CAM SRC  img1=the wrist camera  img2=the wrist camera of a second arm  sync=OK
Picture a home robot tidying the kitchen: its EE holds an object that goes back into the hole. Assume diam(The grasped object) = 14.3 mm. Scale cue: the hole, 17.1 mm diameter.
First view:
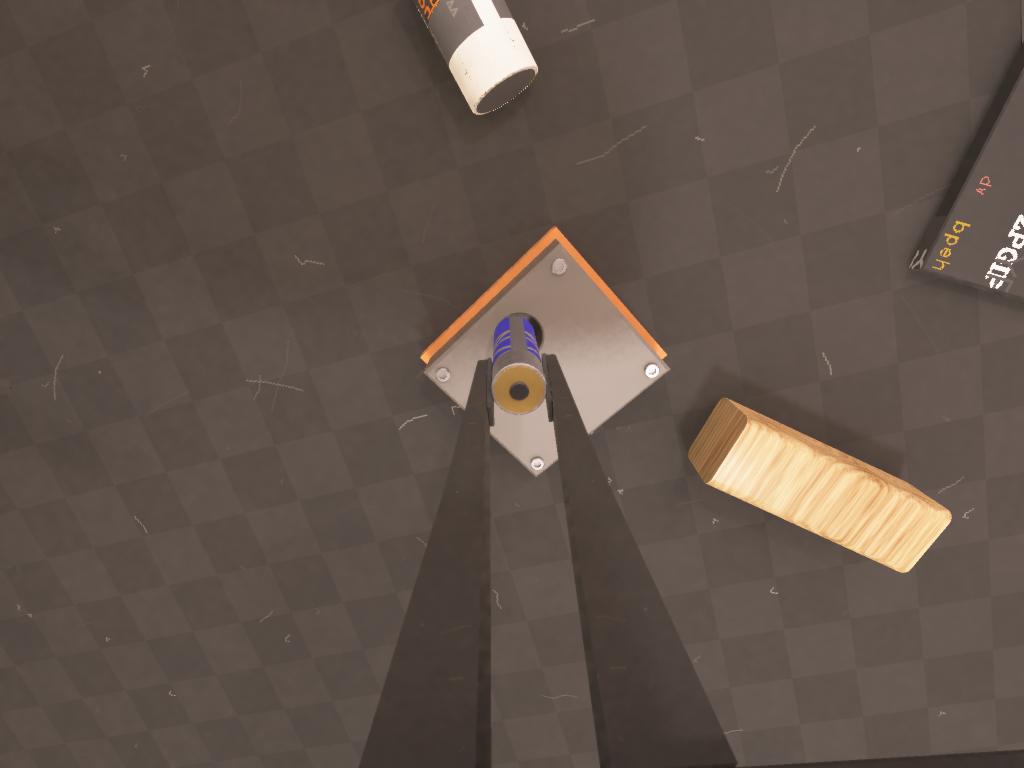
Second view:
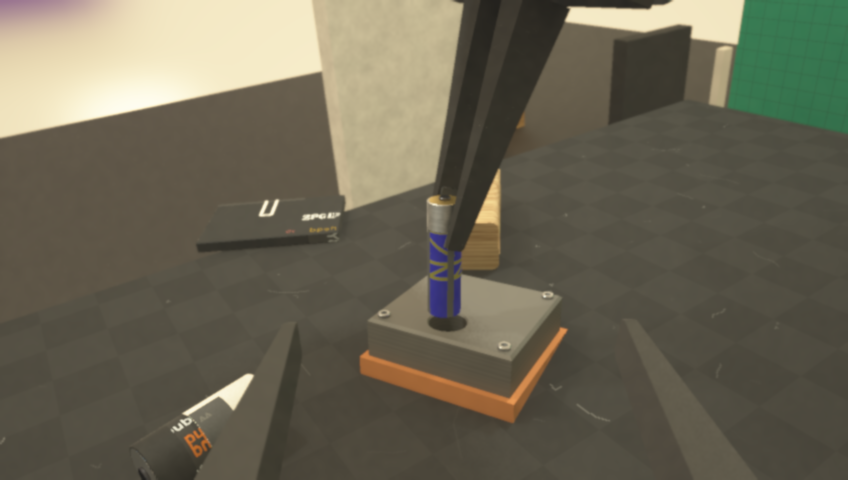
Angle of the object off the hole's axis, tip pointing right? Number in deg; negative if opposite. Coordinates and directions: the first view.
-1

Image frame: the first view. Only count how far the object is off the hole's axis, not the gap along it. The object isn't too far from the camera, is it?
No, it isn't.

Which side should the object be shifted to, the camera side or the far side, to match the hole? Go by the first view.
The far side, 2.5 mm.
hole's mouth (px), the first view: [519, 337]
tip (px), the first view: [514, 335]
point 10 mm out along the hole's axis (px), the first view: [520, 345]
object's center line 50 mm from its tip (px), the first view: [519, 390]
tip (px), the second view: [444, 310]
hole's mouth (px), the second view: [447, 321]
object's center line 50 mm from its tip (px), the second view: [444, 199]
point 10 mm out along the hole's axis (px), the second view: [447, 300]
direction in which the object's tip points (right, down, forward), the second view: [0.01, 0.94, 0.35]
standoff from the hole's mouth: 6.6 mm
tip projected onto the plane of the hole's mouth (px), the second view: [444, 324]
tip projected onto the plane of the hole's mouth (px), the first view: [514, 330]

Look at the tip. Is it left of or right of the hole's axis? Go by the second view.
left

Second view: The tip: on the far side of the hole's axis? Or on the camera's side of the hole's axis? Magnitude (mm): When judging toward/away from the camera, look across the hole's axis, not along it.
camera's side, 2.7 mm

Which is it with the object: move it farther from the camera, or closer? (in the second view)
Move it farther from the camera, 2.7 mm.
